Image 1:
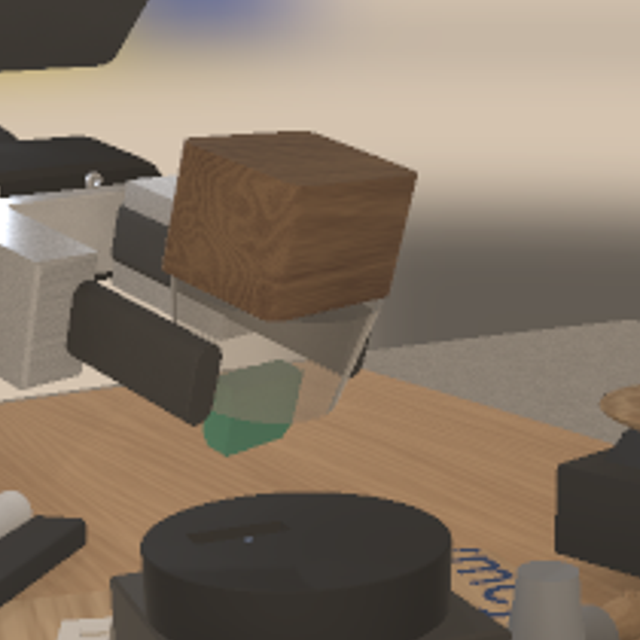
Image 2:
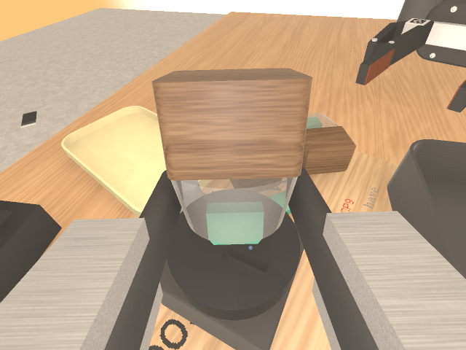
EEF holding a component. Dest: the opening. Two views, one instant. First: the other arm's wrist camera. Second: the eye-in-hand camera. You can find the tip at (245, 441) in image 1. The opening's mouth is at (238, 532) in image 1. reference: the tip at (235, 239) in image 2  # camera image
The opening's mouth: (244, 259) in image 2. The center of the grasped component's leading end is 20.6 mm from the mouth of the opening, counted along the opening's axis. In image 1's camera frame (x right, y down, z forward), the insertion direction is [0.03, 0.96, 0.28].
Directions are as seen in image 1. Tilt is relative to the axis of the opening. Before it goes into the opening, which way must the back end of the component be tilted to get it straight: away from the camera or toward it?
The back end must be tilted 13° away from the camera.
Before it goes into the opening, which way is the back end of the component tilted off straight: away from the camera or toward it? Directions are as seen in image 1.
The back end is tilted 13° toward the camera.
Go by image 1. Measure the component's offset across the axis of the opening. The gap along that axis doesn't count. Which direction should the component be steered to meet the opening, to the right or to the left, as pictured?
It should be steered to the left.
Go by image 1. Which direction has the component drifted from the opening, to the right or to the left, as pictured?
It has drifted to the right.
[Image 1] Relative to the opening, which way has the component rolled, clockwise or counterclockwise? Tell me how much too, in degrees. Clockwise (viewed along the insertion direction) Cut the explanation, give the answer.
Counterclockwise, 29 degrees
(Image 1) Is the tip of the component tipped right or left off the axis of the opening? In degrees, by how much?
Left, 12 degrees
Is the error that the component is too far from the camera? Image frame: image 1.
Yes
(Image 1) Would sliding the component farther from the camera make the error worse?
Yes
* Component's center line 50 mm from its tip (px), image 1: (287, 235)
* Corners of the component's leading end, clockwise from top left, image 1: (207, 445), (262, 427), (281, 438), (226, 456)
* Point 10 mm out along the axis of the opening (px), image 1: (236, 490)
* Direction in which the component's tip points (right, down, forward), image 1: [-0.19, 0.87, 0.46]
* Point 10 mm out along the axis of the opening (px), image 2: (244, 249)
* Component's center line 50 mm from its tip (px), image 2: (233, 129)
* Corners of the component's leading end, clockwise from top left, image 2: (214, 235), (256, 234), (257, 243), (213, 244)
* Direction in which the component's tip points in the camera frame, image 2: [0.02, 0.88, 0.47]
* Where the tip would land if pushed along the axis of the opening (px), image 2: (236, 260)
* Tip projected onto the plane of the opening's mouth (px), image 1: (248, 527)
